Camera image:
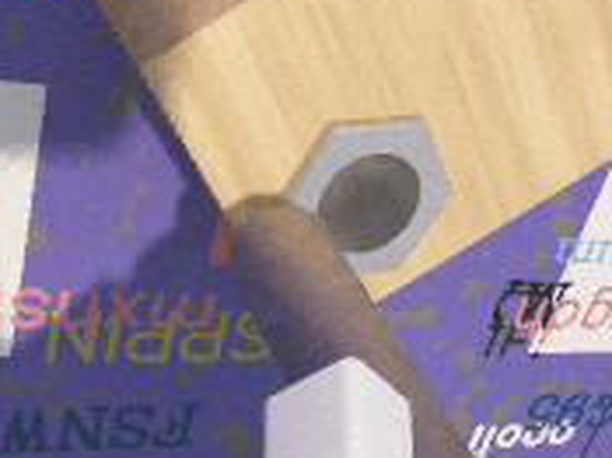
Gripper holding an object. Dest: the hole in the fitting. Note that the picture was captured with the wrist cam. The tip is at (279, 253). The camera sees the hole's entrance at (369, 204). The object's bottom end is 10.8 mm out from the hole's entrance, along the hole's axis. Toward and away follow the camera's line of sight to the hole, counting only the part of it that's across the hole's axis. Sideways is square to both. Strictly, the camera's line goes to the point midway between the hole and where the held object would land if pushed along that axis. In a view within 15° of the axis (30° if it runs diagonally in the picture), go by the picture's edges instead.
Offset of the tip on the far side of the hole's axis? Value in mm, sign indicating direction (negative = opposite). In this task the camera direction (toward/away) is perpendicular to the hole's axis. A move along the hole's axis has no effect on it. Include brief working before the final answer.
Tip at (279, 253), hole at (369, 204)
Gap along the axis ≈ 10.8 mm
Pushed straight in, it lands at (253, 213)
Its miss has a component of 62.7 px to the near side
Scale that way ≈ 5.37 px/mm
Offset = 62.7 / 5.37 = 11.7 mm
=> -11.7

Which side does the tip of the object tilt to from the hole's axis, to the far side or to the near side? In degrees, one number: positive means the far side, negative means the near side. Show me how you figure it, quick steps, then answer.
Tip at (279, 253)
20 mm back along its center line: (322, 328)
If it were straight, that would be at (334, 336)
The difference has a component of 13.1 px to the near side
At about 5.74 px/mm, that's 13.1 / 5.74 = 2.3 mm
Its back end leans asin(2.3 / 20) = 7° that way, so its tip points to the far side
=> 7

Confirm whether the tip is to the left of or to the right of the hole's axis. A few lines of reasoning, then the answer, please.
Tip at (279, 253), hole at (369, 204)
Gap along the axis ≈ 10.8 mm
Pushed straight in, it lands at (253, 213)
Its miss has a component of 98.5 px left
Scale that way ≈ 6.82 px/mm
Offset = 98.5 / 6.82 = 14.4 mm
=> left

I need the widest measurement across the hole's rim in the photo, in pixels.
114 px

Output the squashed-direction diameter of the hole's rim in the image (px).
87 px

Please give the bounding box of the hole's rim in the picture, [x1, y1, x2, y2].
[316, 153, 420, 253]

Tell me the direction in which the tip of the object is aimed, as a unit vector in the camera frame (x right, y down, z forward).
[-0.28, -0.60, 0.75]

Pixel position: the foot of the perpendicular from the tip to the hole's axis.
(399, 242)
